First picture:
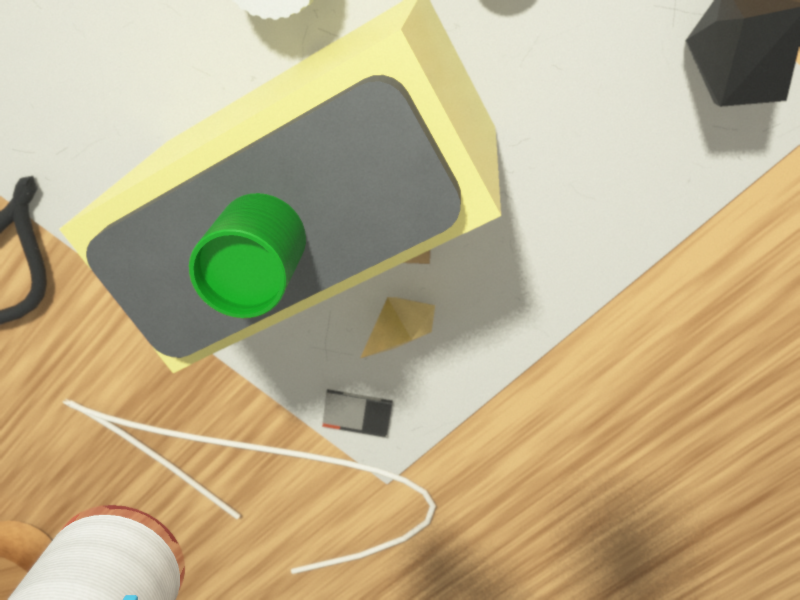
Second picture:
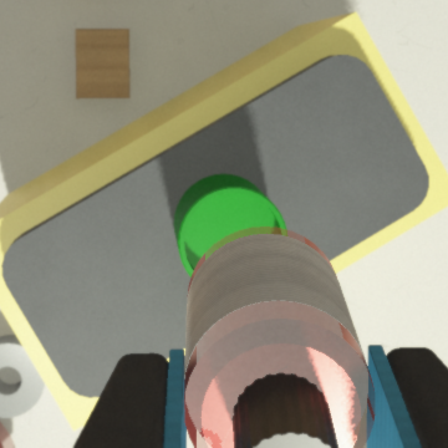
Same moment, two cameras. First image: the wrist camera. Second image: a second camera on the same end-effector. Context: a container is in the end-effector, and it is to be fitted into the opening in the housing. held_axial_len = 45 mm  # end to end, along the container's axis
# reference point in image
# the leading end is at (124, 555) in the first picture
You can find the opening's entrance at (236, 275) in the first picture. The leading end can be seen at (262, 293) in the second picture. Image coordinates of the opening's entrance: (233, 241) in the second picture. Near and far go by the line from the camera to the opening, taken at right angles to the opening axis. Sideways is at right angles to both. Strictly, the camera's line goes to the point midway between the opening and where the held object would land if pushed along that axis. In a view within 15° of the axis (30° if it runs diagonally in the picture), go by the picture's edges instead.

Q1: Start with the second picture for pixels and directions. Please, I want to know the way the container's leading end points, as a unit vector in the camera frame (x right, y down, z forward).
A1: [-0.01, -0.20, 0.98]
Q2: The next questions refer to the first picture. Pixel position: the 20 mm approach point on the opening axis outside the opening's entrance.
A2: (214, 311)
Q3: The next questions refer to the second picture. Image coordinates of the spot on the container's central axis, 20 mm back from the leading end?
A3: (272, 359)
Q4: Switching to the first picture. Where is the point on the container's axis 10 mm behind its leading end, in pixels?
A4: (101, 593)
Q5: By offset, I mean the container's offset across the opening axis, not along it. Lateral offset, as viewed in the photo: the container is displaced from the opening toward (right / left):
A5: Right
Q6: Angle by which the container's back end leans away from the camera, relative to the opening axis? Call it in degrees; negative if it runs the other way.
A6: -11
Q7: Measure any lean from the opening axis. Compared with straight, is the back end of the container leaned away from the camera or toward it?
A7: Toward the camera
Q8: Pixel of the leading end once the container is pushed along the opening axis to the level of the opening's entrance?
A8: (256, 306)
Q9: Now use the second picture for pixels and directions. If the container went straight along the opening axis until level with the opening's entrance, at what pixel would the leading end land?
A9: (213, 204)
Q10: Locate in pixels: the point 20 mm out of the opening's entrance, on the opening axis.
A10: (242, 258)
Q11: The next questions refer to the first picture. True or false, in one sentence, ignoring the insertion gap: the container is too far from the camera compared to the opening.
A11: True, it is too far from the camera.
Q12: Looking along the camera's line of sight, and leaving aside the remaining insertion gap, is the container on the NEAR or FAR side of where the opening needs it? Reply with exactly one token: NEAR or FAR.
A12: FAR
